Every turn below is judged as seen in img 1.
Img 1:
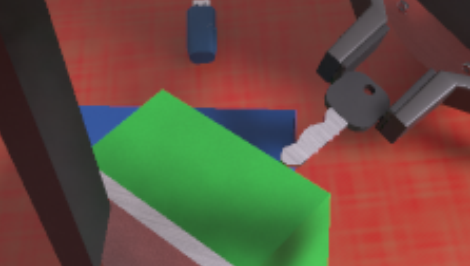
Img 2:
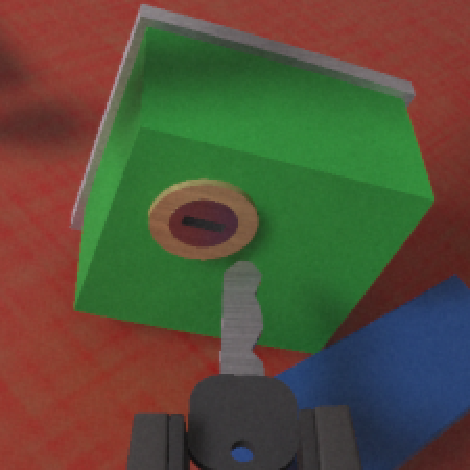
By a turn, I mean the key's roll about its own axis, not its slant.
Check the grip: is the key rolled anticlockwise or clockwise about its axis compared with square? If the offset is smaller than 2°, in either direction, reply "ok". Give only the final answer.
Anticlockwise
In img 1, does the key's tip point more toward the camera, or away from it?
Toward
